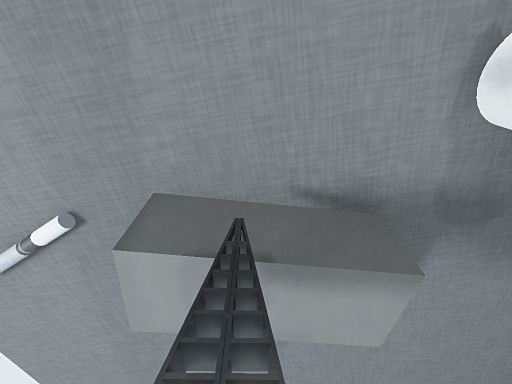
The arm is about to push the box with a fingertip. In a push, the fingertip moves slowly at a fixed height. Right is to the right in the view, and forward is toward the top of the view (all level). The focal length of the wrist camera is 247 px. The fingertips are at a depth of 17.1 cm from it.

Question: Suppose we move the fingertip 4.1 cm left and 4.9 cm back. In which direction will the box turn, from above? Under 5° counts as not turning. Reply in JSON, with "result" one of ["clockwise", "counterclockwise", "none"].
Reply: {"result": "counterclockwise"}

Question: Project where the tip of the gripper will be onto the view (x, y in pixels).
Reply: (189, 271)

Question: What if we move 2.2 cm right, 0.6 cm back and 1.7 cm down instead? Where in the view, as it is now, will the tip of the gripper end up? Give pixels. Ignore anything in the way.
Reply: (269, 214)

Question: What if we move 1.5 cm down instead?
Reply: (241, 209)

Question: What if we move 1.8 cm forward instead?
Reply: (238, 199)

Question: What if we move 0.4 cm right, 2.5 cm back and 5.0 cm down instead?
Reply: (248, 211)
